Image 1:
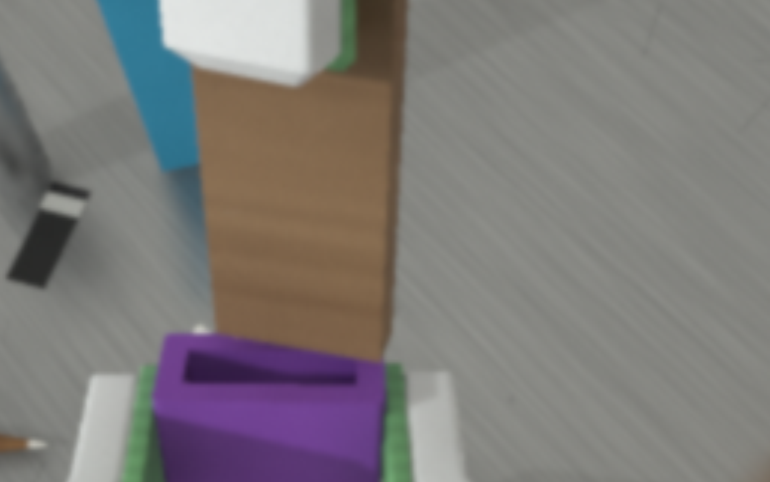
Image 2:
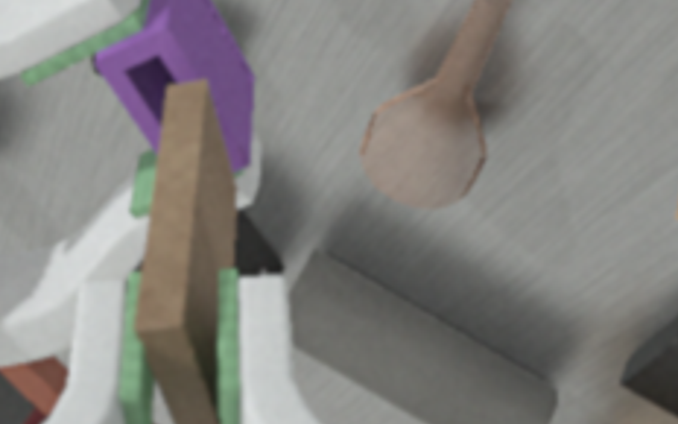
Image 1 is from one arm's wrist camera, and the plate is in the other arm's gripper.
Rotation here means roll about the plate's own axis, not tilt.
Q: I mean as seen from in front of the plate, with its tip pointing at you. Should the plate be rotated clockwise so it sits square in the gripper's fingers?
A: no
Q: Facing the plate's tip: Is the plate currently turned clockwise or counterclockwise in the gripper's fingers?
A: clockwise
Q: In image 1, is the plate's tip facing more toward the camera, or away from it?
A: away
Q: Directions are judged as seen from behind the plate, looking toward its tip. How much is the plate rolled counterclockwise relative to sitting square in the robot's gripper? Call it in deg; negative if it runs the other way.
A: 12
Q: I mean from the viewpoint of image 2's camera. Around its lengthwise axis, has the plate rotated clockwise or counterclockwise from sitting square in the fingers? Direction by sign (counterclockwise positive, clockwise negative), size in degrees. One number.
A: 12
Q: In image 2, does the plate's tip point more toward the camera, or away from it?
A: away
